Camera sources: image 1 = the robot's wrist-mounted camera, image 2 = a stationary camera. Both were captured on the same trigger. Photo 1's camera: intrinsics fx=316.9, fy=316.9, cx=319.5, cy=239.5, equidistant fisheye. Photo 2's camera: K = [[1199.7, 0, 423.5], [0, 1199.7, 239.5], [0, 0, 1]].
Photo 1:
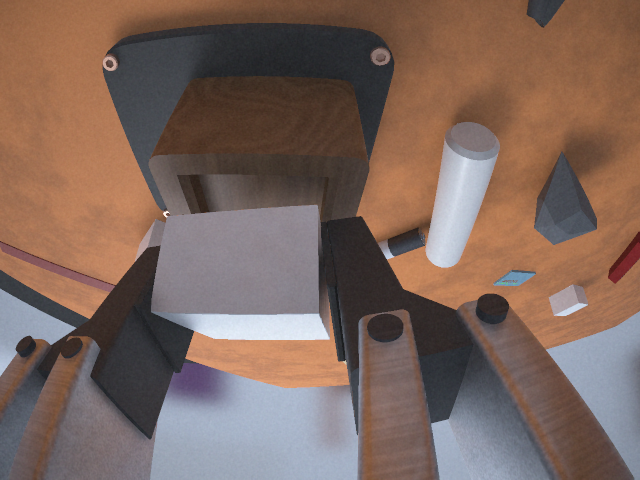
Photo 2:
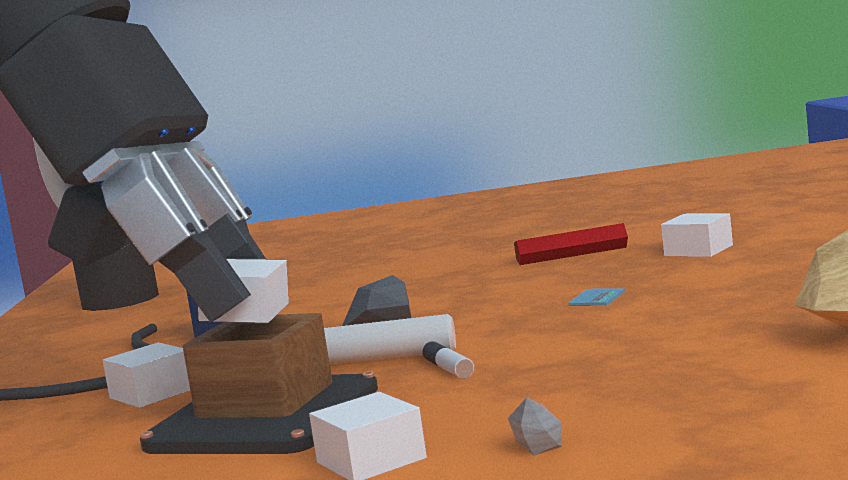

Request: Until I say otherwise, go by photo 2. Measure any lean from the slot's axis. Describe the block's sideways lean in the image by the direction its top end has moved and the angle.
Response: Right, 6°
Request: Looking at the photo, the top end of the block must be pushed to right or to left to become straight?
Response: left
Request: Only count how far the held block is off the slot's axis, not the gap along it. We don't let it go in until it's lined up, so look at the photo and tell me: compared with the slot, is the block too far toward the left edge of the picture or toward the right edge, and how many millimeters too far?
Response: Toward the left edge, 3 mm
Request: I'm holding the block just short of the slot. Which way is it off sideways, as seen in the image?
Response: Left.
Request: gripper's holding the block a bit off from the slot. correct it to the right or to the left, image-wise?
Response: to the right
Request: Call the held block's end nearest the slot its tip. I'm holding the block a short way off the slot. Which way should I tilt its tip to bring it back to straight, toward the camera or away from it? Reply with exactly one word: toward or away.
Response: toward
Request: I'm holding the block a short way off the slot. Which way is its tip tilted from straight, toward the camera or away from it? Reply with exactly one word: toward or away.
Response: away
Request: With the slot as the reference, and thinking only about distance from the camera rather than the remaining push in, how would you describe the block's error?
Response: Further from the camera than the target
